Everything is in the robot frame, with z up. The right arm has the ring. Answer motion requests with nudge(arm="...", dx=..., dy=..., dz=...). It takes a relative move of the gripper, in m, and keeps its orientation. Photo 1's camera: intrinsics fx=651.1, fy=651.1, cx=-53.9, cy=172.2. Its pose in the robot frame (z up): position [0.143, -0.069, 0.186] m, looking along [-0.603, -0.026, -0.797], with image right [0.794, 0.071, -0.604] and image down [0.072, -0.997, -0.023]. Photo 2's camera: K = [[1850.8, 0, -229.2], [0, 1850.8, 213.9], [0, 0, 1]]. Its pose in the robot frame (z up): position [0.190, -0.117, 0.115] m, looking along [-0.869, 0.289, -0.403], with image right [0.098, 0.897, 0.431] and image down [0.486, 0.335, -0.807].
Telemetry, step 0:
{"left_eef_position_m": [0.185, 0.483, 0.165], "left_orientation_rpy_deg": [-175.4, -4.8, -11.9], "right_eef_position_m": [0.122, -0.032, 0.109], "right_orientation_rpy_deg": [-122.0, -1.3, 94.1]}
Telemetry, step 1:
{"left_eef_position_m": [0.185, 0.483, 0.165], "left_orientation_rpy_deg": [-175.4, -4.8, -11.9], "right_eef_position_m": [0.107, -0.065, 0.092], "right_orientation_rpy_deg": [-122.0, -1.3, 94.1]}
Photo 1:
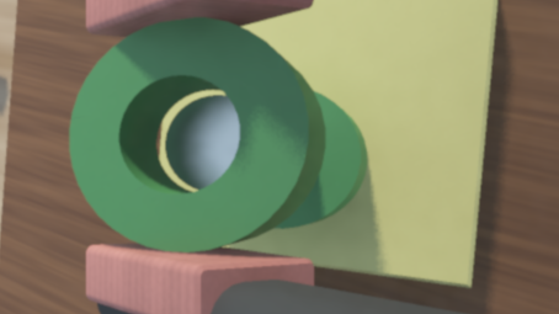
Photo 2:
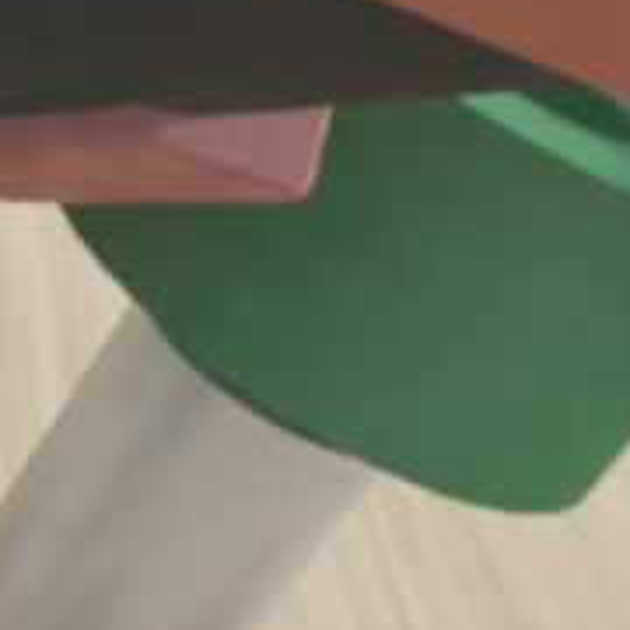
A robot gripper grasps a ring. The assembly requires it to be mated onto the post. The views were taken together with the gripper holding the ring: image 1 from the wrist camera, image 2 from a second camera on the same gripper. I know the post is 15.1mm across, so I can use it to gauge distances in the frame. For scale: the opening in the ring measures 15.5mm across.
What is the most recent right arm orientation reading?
[-122.0, -1.3, 94.1]
